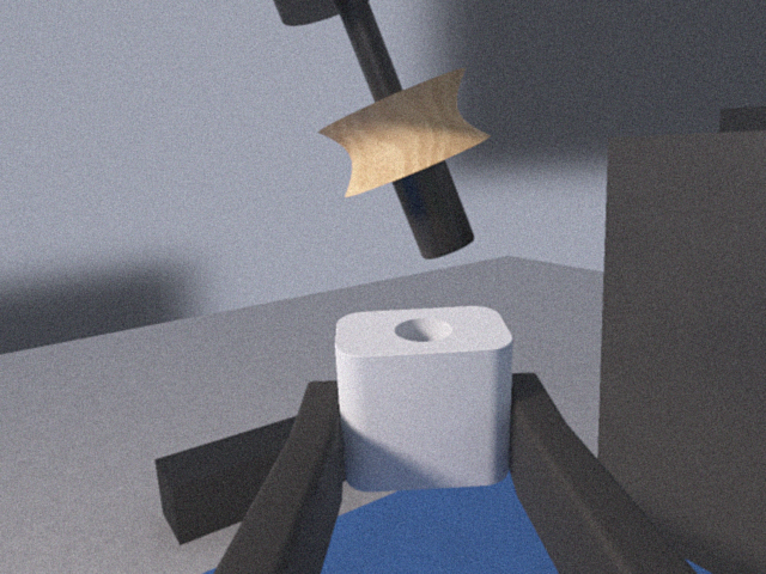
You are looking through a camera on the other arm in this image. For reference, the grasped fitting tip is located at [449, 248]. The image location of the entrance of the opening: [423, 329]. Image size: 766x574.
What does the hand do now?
Swing the grasped fitting's back end 21° right and 5° toward the camera, pivoting on its tip. Shift the grasped fitting 6.3 mm left and 1.3 mm away from the camera. Then push it straight in.
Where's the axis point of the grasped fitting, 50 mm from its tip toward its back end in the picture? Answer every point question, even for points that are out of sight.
[362, 30]
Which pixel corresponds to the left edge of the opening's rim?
[394, 329]
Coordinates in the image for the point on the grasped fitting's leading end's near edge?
[448, 254]
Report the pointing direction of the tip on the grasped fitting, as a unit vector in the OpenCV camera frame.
[0.38, 0.90, 0.21]
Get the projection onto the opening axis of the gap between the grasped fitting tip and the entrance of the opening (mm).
20.6 mm
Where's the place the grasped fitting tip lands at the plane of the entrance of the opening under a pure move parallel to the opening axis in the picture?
[449, 331]
